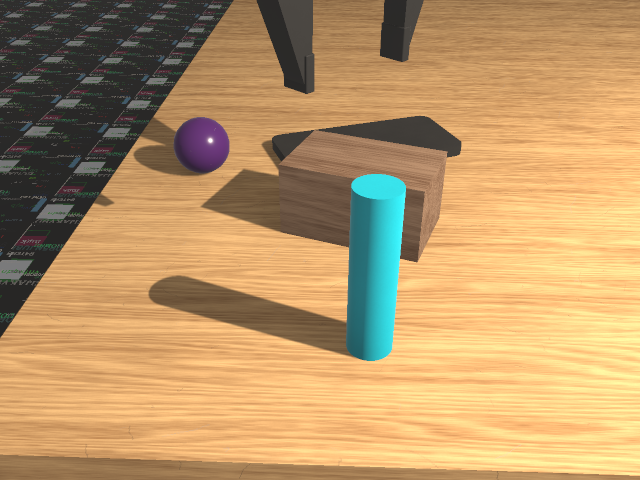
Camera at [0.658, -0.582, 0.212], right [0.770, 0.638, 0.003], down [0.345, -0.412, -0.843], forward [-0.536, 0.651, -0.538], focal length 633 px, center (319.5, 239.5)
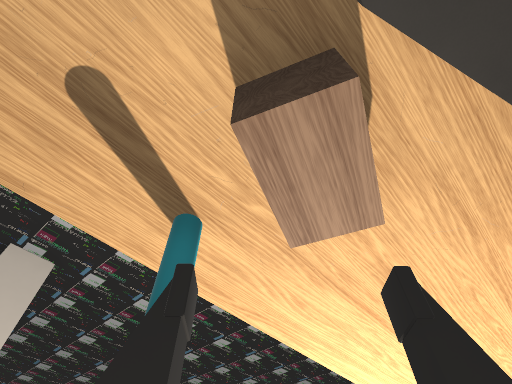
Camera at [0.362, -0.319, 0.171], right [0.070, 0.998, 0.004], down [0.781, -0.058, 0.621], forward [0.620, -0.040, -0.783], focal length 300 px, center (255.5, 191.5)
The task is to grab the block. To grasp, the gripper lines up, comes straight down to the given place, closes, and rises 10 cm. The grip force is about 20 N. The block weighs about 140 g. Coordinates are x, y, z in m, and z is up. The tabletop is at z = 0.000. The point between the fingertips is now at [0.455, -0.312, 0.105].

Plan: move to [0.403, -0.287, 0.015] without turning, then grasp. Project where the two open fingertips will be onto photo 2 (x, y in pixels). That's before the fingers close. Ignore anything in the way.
[254, 52] and [396, 55]

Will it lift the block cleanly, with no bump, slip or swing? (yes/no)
no

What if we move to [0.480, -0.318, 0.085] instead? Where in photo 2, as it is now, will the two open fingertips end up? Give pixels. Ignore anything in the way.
[199, 274] and [345, 275]

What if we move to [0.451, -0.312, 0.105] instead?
[193, 271] and [387, 273]

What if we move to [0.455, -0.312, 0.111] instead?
[193, 292] and [391, 293]

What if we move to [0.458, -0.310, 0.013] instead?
[222, 151] and [336, 153]

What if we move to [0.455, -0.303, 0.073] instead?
[226, 216] and [380, 218]

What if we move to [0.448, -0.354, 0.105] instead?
[75, 271] and [270, 273]

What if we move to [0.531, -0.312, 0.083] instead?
[227, 324] and [346, 325]
